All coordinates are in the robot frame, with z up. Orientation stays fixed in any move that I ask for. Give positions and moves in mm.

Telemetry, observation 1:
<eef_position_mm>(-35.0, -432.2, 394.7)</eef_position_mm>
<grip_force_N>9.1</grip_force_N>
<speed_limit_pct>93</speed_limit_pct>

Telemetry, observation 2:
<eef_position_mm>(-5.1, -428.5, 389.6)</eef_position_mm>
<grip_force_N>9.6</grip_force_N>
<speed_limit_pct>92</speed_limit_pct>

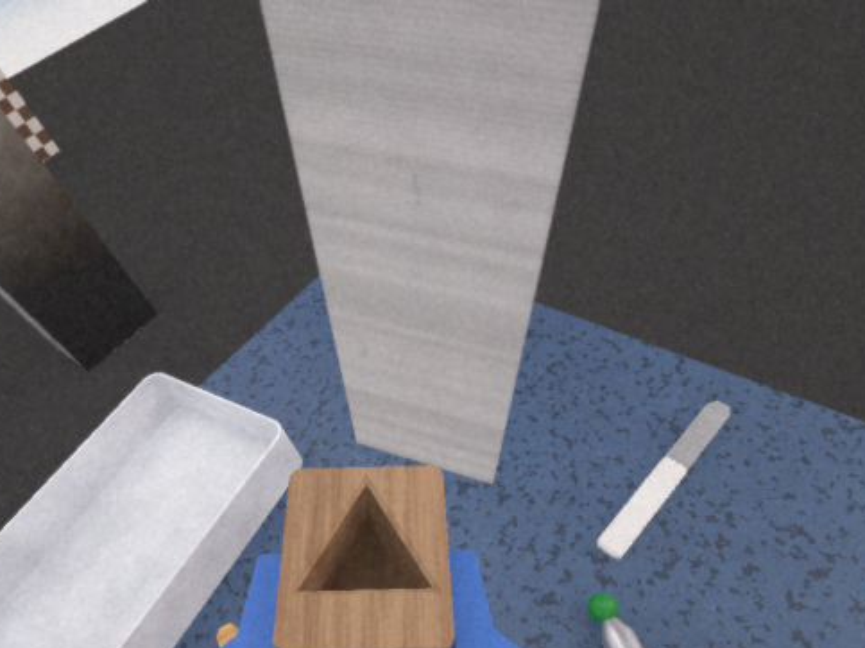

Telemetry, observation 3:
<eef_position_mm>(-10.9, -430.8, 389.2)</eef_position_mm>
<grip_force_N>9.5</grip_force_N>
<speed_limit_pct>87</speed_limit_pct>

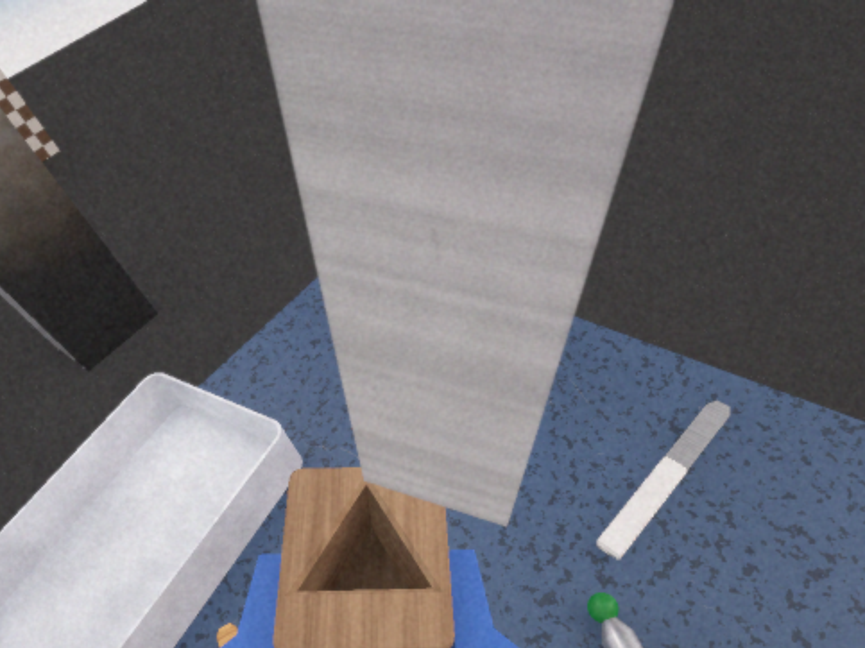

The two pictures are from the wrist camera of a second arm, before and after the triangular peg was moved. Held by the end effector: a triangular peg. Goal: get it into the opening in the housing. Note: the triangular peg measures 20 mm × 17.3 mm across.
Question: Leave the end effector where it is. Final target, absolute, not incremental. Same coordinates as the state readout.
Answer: (-10.9, -430.8, 389.2)
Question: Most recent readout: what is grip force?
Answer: 9.5 N
